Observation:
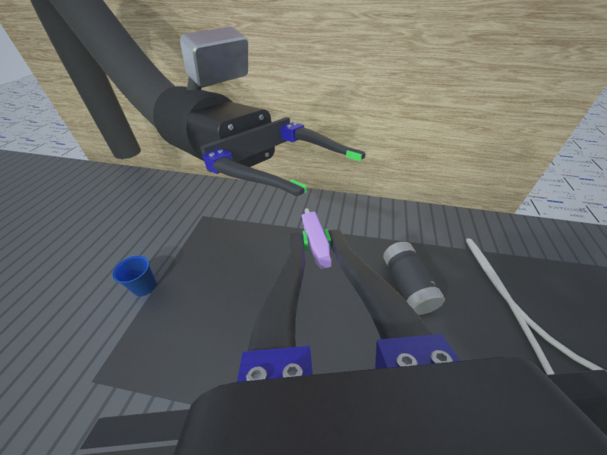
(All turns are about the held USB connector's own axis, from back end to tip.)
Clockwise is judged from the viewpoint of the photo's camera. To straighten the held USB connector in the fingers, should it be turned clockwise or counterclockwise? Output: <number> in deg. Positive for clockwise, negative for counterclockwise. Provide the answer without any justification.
6
